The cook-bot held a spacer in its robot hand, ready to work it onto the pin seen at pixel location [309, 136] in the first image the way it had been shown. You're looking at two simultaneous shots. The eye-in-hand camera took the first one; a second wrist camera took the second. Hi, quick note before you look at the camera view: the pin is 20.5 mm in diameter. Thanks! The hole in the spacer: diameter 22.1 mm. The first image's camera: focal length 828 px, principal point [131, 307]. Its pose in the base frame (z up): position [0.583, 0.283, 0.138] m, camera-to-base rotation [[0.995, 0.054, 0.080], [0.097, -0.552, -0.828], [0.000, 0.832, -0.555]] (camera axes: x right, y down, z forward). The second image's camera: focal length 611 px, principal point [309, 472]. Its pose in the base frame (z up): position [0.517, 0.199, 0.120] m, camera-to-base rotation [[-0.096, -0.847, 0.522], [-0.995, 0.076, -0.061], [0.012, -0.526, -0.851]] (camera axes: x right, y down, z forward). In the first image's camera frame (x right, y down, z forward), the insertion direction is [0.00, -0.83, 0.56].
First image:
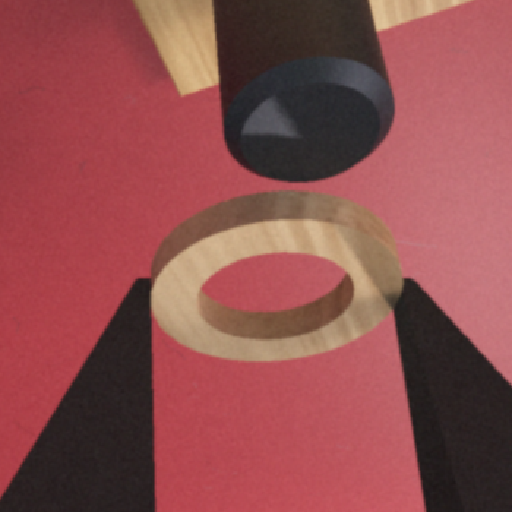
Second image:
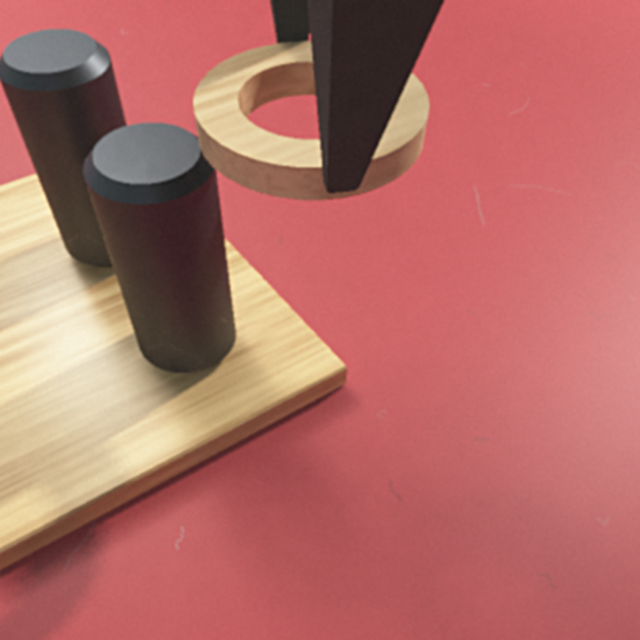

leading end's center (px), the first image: [271, 270]
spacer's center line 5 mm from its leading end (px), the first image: [274, 298]
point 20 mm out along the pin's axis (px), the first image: [332, 270]
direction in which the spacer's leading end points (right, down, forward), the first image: [0.00, -0.83, 0.56]
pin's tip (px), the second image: [146, 151]
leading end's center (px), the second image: [311, 132]
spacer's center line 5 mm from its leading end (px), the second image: [311, 99]
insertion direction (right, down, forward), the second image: [-0.01, 0.53, 0.85]
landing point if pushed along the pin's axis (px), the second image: [310, 139]
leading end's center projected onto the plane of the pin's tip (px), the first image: [270, 263]
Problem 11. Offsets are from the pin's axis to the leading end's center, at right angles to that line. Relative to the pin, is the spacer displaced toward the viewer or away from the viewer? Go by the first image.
Away from the viewer
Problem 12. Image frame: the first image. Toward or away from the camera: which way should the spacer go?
Toward the camera
